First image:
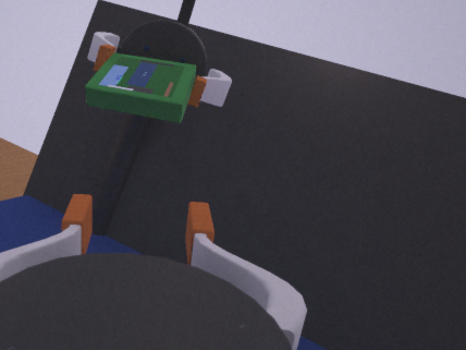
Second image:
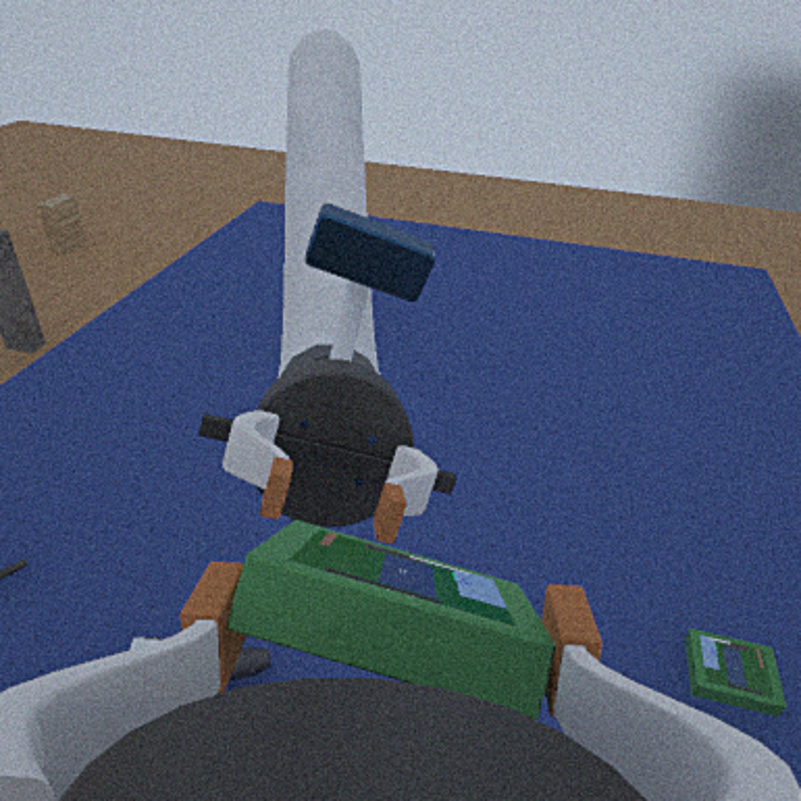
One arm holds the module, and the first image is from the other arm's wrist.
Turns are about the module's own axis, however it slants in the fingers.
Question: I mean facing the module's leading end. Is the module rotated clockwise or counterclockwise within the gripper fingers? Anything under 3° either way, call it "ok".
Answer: Counterclockwise

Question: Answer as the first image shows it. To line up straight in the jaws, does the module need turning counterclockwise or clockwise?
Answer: Clockwise

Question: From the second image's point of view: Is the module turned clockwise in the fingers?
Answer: Yes
